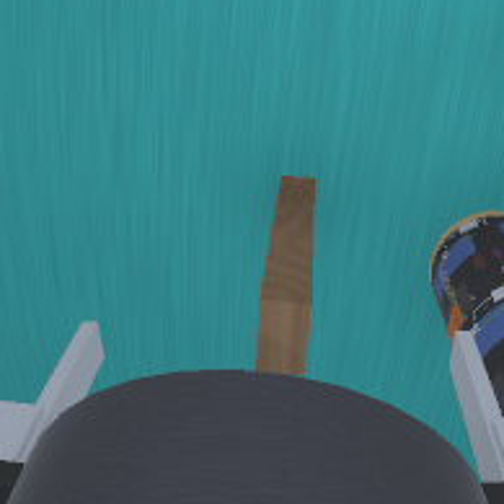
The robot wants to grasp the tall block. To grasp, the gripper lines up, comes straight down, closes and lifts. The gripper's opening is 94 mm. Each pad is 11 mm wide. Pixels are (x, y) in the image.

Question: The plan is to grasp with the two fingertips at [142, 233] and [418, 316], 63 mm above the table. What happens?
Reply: It's held firmly, and lifts cleanly.
